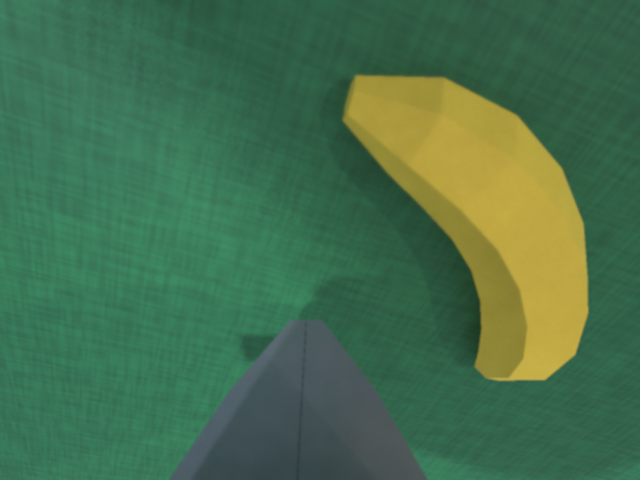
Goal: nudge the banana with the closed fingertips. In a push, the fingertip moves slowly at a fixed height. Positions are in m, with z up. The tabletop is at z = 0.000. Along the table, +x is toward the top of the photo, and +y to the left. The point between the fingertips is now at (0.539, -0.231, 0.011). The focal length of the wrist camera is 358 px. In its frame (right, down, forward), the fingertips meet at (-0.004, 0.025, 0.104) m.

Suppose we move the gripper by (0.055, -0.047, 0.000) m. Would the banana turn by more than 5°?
Yes
